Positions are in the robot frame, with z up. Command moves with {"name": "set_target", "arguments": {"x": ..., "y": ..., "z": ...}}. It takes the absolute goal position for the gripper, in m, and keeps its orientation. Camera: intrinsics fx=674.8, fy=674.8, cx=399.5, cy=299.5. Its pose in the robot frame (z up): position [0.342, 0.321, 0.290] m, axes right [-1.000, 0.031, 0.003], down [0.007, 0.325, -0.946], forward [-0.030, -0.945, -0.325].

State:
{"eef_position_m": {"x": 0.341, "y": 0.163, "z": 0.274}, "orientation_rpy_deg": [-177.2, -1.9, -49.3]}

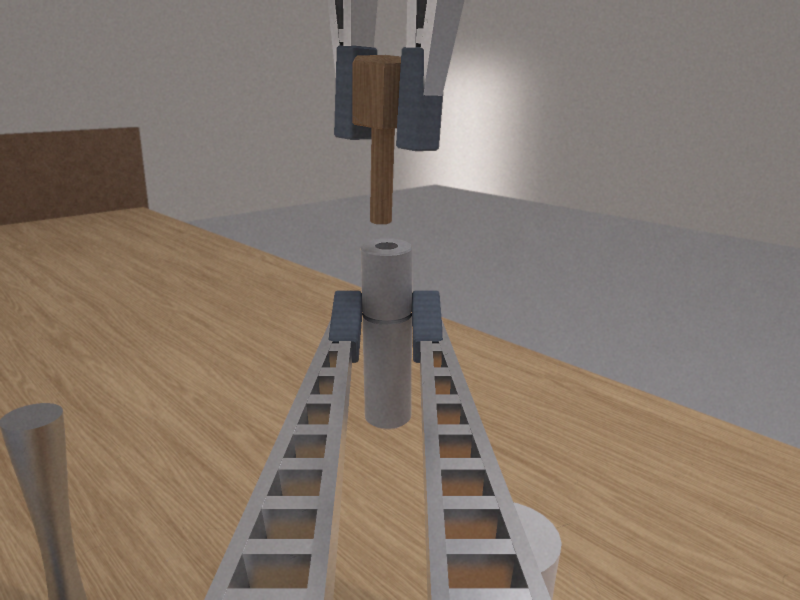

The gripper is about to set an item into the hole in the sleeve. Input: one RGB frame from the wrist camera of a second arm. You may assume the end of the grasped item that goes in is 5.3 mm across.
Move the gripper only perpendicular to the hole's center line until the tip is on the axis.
{"name": "set_target", "arguments": {"x": 0.340, "y": 0.161, "z": 0.274}}
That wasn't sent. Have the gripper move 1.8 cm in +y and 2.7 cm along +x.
{"name": "set_target", "arguments": {"x": 0.368, "y": 0.181, "z": 0.274}}
